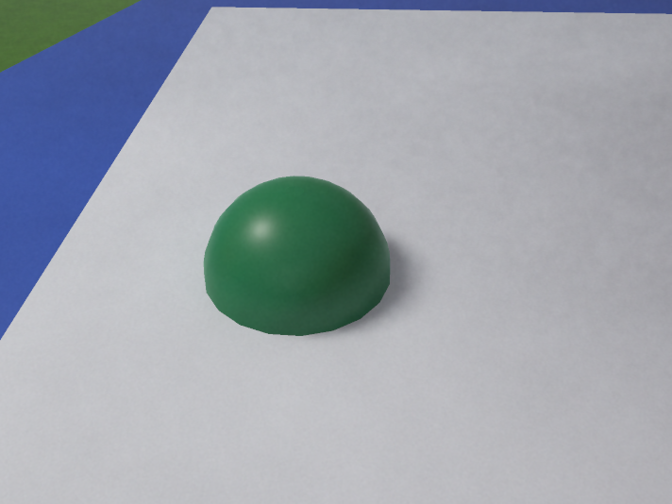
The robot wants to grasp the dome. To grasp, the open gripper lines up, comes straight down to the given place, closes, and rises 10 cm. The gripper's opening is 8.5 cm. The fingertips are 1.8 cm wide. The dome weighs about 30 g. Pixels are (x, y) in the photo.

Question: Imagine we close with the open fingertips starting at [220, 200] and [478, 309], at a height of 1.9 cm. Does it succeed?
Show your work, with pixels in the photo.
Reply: Way in: clear.
The fingers overlap it by 1.0 cm from their tips.
They meet a corner or a slope.
That's too steep for friction to hold.
Answer: No.
